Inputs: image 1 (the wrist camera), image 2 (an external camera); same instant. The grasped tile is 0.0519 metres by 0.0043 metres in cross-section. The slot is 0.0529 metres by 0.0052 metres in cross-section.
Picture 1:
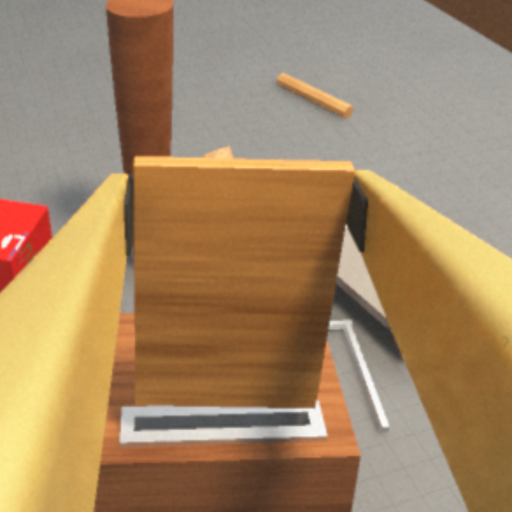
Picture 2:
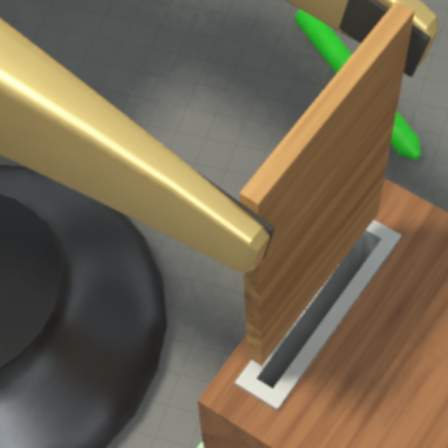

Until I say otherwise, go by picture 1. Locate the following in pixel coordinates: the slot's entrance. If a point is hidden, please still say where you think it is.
(222, 421)

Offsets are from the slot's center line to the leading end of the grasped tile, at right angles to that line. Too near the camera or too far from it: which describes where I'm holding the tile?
Too near the camera.

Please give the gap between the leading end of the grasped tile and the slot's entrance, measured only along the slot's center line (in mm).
10.7 mm

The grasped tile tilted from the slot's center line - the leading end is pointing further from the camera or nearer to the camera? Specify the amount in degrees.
nearer, 0.8 deg

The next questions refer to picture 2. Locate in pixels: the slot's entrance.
(320, 306)

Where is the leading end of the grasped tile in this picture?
(314, 284)

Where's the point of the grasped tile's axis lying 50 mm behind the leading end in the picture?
(322, 181)

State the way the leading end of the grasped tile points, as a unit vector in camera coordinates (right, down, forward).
[0.04, 0.36, 0.93]

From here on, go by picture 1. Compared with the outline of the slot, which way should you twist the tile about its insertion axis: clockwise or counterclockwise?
Twist it counterclockwise.

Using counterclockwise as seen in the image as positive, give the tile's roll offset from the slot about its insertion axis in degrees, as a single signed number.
-1.6

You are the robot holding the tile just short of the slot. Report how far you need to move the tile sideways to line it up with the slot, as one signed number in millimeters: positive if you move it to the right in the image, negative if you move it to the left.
-0.7 mm

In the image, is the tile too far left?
No

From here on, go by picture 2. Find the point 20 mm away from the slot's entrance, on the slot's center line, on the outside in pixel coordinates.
(325, 269)

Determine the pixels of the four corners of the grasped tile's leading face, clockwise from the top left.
(363, 206), (377, 214), (261, 366), (247, 357)

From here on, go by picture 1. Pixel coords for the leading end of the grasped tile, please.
(224, 402)

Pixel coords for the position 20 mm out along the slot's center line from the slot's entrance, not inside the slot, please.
(223, 372)

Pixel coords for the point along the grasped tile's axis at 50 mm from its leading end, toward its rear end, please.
(236, 263)

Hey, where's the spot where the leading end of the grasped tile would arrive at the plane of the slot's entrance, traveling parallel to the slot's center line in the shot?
(224, 427)

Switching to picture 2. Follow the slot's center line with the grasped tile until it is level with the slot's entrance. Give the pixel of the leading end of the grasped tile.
(312, 303)

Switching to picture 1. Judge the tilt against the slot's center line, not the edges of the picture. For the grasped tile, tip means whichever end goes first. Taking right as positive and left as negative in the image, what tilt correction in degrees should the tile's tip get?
2.2°

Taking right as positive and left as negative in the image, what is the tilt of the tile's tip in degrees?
-2.2°

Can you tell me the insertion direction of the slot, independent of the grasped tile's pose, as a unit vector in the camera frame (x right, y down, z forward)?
[0.01, 0.87, 0.49]
